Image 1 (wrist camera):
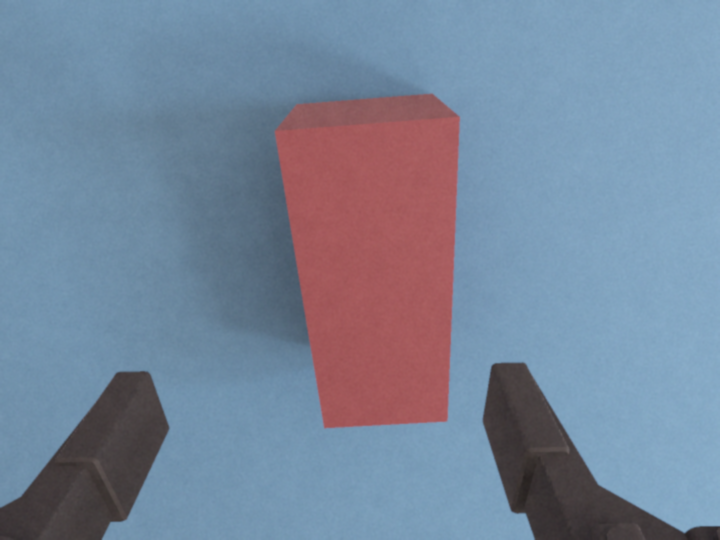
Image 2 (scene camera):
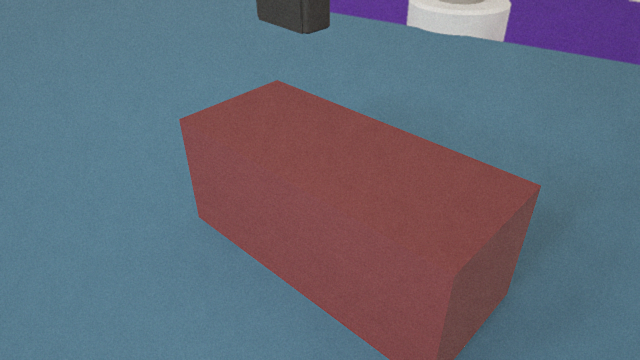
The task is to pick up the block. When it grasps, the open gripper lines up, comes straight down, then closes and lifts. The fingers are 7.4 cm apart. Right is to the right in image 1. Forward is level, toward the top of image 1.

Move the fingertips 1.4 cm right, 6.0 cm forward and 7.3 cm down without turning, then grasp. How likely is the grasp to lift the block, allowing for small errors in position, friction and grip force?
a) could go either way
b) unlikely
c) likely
b
